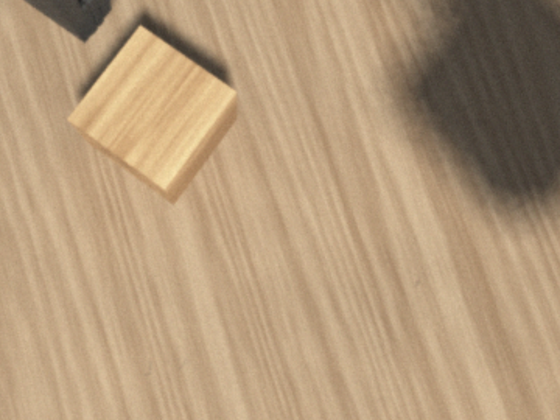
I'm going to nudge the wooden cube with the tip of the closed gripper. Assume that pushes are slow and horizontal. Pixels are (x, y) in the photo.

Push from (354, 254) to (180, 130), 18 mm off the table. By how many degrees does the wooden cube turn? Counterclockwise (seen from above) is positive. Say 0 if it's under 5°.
0
